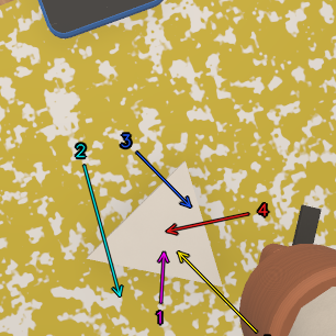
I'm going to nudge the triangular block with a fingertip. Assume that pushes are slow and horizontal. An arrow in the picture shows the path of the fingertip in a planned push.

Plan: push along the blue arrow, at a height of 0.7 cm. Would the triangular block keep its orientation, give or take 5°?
No.
